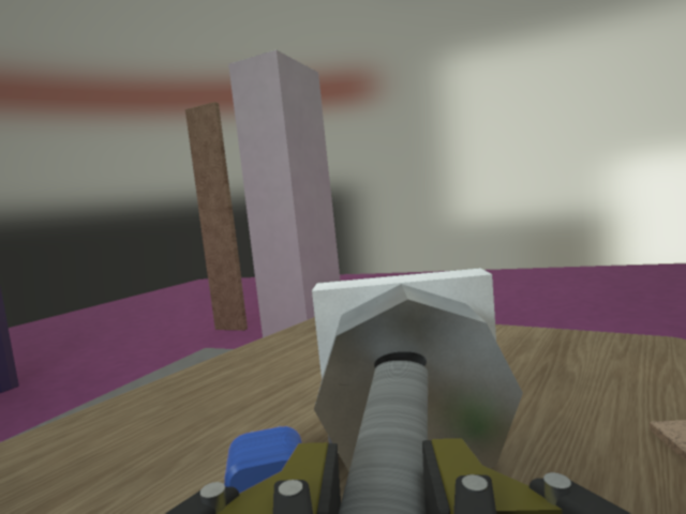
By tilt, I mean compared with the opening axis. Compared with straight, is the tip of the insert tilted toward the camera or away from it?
The tip is tilted 5.3° toward the camera.
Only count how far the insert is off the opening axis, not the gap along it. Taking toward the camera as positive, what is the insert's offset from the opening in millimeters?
-1.0 mm
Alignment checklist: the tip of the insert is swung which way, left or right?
right
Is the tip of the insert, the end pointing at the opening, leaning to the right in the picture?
Yes
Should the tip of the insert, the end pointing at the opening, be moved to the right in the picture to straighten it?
No
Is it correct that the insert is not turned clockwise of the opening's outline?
No
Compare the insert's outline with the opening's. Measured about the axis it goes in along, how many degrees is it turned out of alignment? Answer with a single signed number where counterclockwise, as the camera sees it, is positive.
-2.6 degrees
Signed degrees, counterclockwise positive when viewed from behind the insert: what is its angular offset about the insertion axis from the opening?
-2.6
